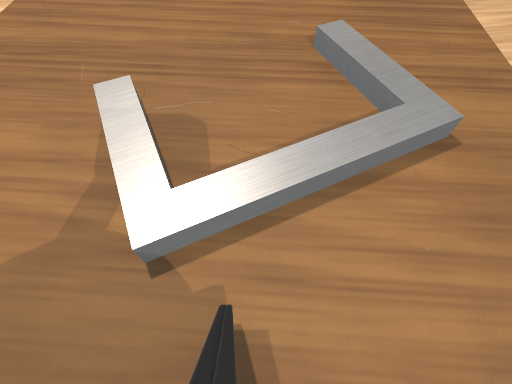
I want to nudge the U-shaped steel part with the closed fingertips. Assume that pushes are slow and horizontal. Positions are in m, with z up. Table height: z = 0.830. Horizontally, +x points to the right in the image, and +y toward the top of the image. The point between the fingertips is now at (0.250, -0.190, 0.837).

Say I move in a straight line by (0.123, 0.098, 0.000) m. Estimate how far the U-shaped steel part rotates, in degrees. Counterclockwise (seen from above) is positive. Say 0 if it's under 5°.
0
